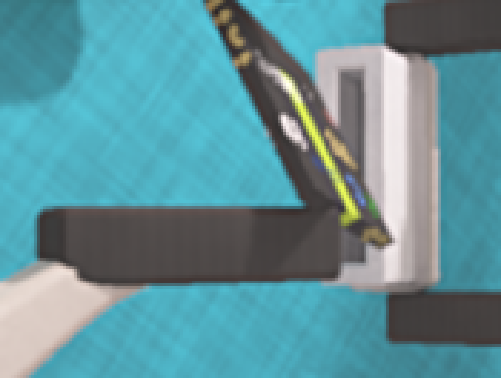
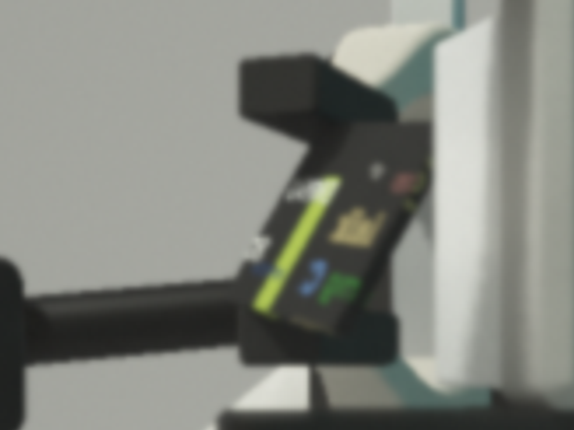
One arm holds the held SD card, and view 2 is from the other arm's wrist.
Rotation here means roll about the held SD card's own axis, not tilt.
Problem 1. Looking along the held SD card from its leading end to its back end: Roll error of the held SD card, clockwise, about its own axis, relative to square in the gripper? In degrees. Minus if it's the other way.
28

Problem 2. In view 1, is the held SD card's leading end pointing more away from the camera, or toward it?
Away

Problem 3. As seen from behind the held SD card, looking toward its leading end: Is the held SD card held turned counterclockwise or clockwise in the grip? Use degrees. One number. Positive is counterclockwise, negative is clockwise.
28
